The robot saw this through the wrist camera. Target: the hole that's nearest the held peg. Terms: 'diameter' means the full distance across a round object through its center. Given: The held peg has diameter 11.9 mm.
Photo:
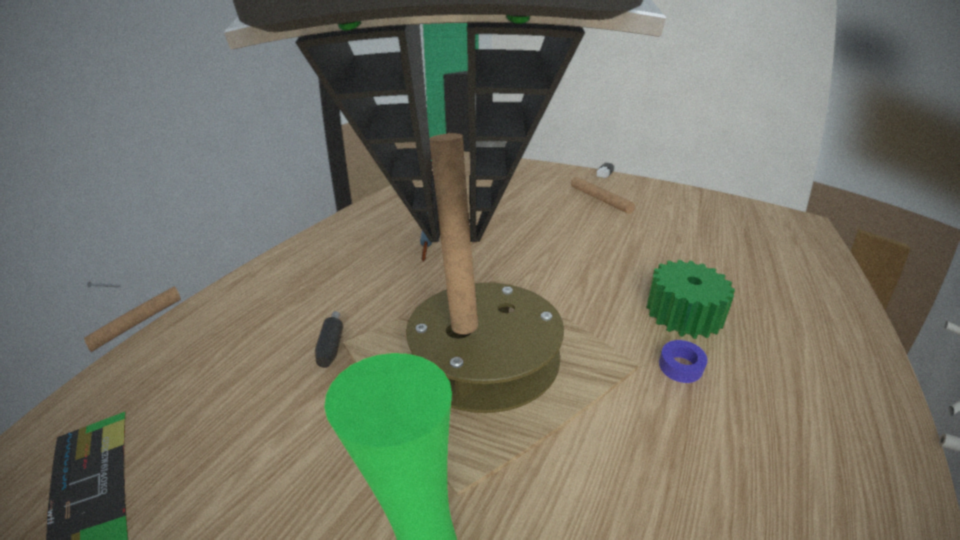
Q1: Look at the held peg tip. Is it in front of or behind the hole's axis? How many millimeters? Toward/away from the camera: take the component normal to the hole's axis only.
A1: In front, 5 mm
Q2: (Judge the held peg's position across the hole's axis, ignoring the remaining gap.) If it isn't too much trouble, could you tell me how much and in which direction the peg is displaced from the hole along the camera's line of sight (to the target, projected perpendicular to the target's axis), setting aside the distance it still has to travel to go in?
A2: 5 mm toward the camera
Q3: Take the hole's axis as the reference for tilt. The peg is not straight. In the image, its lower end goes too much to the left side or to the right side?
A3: right
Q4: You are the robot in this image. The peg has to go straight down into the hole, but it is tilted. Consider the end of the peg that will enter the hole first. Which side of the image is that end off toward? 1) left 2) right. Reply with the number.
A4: 2
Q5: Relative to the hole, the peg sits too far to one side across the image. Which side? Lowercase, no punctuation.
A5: right
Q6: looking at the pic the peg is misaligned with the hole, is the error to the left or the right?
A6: to the right
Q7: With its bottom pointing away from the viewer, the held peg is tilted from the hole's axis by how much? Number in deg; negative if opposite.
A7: 0
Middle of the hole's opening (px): [458, 330]
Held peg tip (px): [464, 325]
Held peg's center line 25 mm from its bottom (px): [459, 278]
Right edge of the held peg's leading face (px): [477, 324]
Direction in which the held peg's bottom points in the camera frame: [0.07, 0.86, 0.50]
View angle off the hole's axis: 52°
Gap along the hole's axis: 7 mm
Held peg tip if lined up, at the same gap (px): [458, 318]
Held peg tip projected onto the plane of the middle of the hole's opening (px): [465, 337]
